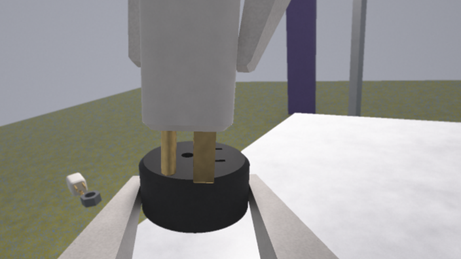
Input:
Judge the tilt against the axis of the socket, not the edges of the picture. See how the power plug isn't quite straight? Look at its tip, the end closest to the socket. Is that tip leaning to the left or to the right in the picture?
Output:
Left

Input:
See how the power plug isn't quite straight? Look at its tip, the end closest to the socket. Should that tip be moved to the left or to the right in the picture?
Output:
Right

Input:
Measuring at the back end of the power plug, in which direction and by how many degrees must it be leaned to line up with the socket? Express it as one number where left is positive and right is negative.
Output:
+2°

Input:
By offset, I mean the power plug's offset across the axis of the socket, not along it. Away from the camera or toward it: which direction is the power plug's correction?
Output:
Away from the camera.

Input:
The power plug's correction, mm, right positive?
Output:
5.6 mm

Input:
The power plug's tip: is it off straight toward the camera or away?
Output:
Toward, by 2°.
